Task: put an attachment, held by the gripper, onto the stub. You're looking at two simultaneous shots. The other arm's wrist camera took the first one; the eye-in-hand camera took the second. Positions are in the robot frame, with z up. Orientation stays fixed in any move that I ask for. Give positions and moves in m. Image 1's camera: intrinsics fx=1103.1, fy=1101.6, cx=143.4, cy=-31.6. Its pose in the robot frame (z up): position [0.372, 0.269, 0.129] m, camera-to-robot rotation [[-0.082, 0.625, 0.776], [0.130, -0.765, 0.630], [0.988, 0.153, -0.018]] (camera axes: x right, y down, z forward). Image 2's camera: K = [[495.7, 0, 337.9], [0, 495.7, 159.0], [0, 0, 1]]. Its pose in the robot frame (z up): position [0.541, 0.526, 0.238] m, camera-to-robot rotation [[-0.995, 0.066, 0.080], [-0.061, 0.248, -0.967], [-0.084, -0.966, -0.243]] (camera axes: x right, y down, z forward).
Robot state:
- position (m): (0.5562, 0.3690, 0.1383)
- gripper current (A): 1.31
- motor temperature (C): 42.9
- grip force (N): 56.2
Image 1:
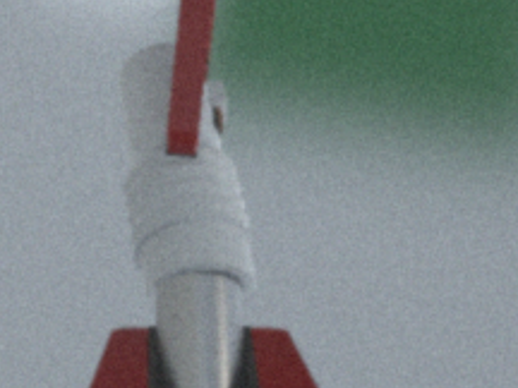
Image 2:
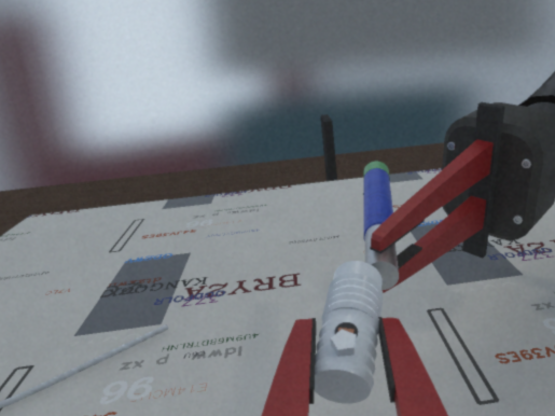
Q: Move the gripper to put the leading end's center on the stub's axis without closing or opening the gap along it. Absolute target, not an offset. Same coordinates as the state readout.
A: (0.5467, 0.3688, 0.1365)
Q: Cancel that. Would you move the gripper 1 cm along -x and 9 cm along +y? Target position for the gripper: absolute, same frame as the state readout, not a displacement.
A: (0.5462, 0.4590, 0.1383)
